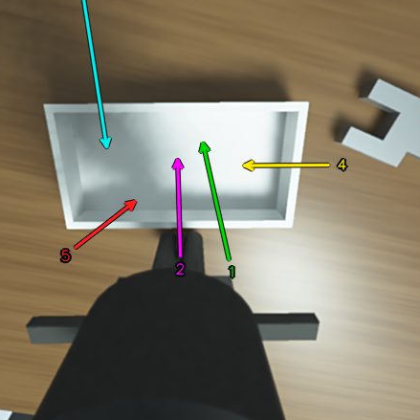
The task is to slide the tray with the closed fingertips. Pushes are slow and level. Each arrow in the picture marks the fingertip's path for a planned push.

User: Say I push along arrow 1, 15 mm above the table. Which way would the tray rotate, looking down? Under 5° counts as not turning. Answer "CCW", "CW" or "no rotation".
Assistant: CCW
